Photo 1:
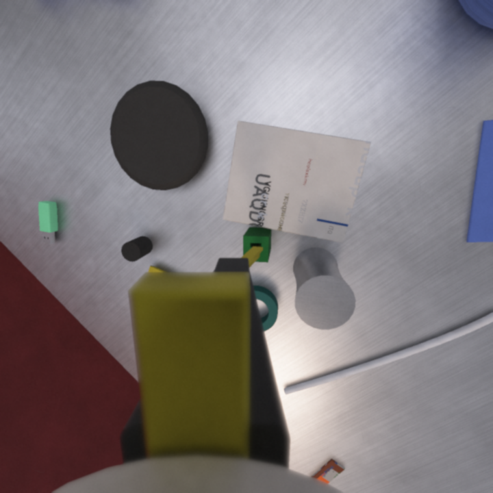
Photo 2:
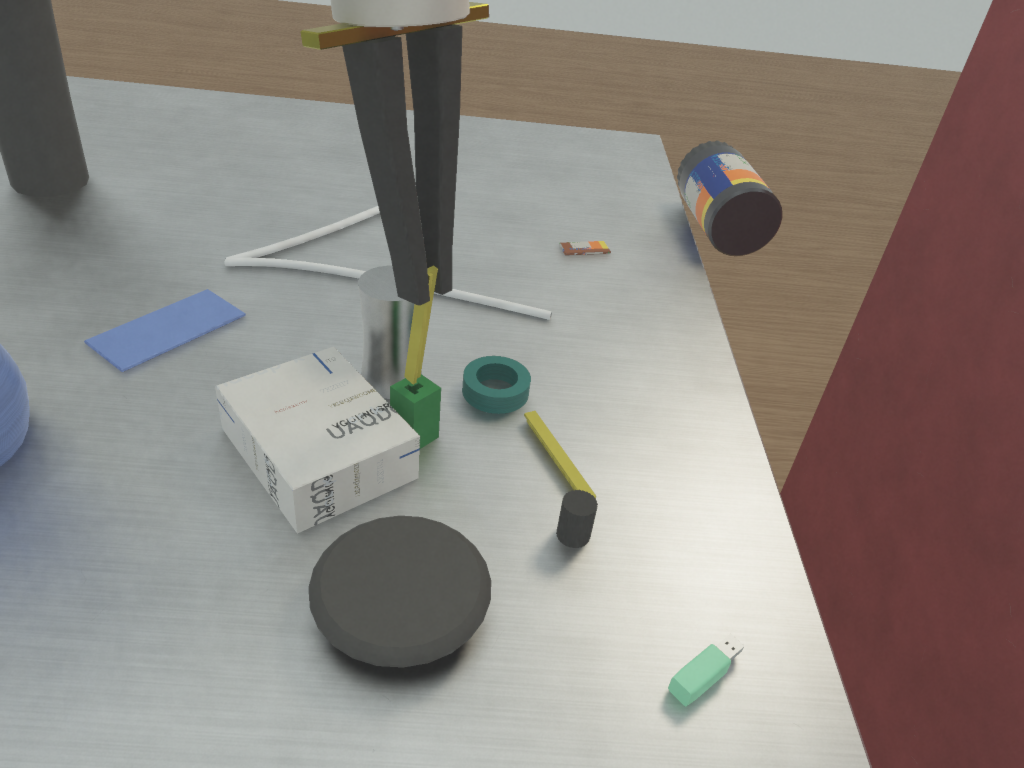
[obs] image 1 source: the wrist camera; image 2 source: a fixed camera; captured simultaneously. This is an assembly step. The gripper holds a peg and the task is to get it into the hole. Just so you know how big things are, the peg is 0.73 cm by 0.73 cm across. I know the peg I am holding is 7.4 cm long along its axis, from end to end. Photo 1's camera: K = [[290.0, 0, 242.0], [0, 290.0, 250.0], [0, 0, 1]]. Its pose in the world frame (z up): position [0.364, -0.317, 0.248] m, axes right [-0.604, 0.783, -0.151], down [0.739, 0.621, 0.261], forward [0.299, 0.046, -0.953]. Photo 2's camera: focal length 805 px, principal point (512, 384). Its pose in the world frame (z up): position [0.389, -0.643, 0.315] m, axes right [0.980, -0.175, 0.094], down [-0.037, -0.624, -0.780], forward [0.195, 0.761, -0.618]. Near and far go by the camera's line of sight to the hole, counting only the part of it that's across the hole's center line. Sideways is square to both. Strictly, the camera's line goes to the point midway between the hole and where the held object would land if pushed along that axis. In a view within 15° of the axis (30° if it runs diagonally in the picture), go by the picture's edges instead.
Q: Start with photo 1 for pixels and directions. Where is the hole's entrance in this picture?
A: (255, 248)
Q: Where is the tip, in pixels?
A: (258, 251)
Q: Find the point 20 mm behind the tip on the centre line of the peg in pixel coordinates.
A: (250, 258)
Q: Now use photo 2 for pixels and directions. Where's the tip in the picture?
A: (413, 377)
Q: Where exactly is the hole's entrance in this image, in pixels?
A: (415, 387)
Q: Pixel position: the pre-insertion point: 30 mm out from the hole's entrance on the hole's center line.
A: (416, 342)
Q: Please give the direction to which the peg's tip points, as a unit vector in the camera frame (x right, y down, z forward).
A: [-0.19, 0.70, 0.69]
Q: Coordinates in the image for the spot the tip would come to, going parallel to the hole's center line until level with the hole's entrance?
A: (413, 384)
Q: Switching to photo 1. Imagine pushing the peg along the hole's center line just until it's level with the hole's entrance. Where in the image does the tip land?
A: (258, 249)
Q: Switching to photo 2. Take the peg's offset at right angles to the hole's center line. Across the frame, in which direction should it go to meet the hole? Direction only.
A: right
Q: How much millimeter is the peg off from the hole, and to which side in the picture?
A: 0.9 mm to the left
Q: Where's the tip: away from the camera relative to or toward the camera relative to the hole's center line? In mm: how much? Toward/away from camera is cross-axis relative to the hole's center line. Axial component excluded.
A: away, 2.4 mm
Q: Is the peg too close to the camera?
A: No.
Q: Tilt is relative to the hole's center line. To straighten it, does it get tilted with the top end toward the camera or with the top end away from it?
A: Top away
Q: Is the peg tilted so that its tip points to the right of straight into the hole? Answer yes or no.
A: no
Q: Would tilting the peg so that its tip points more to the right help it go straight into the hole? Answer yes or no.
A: yes
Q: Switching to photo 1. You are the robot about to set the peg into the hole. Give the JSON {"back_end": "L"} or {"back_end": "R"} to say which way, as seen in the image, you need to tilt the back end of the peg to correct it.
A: {"back_end": "R"}
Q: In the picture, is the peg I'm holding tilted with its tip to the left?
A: No
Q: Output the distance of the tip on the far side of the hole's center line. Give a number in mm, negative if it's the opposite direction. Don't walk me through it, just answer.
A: 0.1
